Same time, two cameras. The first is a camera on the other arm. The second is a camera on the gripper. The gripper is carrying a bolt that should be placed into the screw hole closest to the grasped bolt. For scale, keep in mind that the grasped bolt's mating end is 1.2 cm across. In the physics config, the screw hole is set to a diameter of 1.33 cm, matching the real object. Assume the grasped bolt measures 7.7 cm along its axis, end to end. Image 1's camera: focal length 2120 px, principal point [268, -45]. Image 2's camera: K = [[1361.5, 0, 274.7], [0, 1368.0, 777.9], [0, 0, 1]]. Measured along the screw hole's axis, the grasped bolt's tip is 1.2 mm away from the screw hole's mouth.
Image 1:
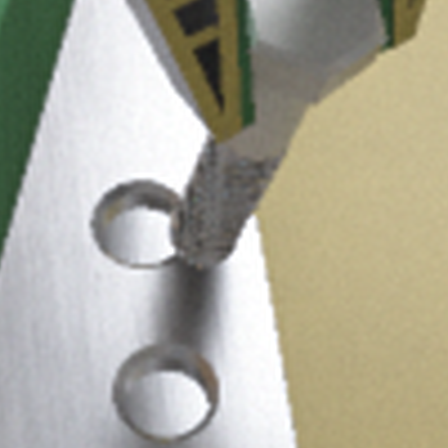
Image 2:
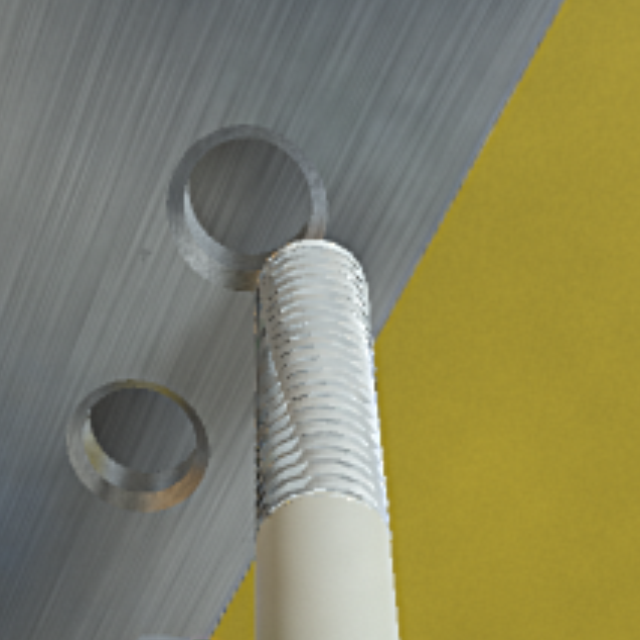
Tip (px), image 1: [203, 233]
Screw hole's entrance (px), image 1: [142, 223]
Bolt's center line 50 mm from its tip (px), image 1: [268, 95]
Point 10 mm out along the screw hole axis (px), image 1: [143, 191]
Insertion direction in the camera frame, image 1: [-0.06, 0.60, 0.79]
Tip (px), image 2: [311, 289]
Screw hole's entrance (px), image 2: [246, 211]
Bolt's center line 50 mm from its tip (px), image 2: [326, 621]
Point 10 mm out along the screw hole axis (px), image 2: [240, 245]
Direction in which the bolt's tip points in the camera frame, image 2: [-0.01, -0.77, 0.64]
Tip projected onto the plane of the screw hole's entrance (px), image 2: [311, 285]
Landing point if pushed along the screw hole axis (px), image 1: [202, 237]
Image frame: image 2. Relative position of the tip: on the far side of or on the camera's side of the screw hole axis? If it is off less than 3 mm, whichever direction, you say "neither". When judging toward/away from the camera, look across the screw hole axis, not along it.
Far side
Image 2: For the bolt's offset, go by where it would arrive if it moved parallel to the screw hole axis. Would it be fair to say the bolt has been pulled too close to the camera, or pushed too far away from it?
pushed
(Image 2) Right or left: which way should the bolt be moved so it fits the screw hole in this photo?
left
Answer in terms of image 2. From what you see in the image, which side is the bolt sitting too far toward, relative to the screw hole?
The right
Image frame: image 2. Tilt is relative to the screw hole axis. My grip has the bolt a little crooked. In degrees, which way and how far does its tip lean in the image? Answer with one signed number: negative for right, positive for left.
5°
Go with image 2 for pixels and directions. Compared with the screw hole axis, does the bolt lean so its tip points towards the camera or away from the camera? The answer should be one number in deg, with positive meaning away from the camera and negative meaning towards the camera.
-10
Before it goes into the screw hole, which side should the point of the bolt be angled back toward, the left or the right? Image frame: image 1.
It should be angled back toward the right.
